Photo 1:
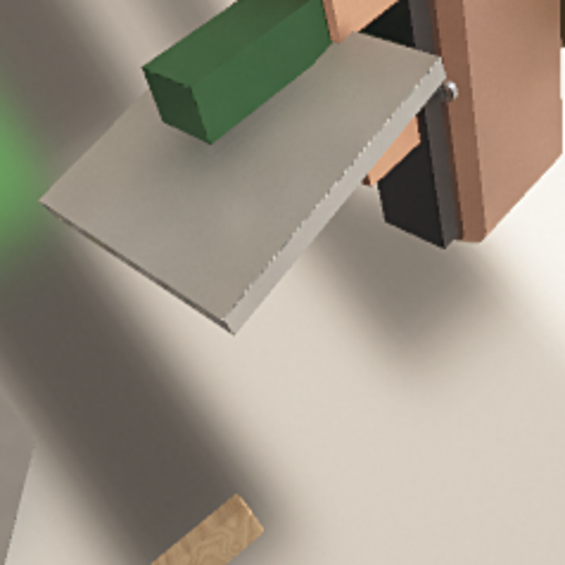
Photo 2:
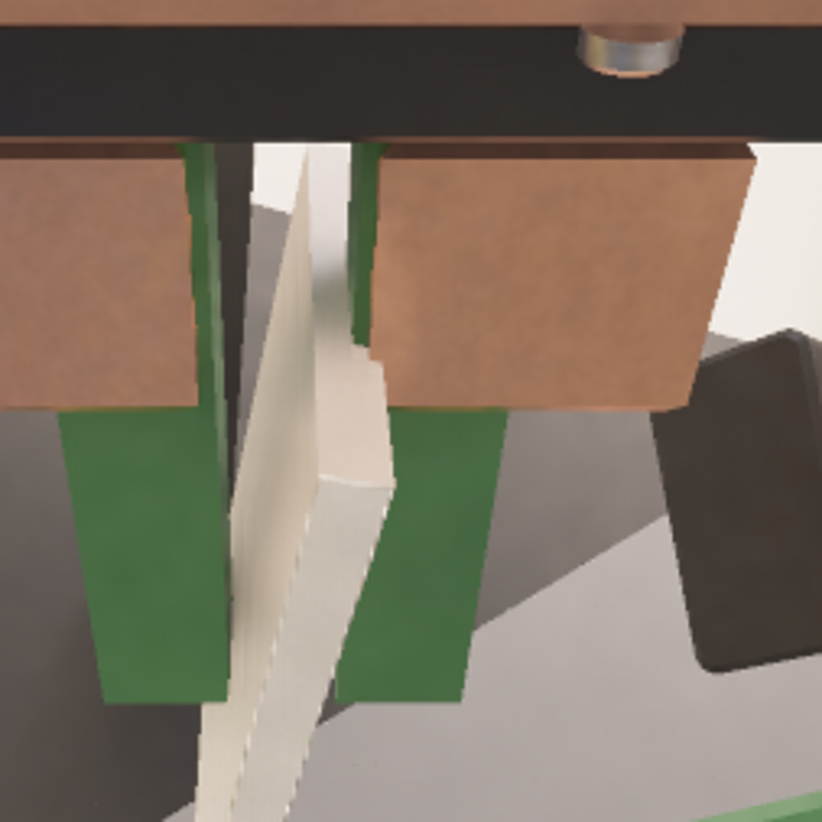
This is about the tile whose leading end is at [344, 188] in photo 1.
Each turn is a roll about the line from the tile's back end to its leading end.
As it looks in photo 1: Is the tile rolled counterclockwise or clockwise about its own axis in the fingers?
Counterclockwise
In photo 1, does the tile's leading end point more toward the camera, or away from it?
Toward
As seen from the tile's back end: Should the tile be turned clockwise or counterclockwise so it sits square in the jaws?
Counterclockwise
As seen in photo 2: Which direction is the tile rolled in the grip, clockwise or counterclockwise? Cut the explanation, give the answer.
Clockwise
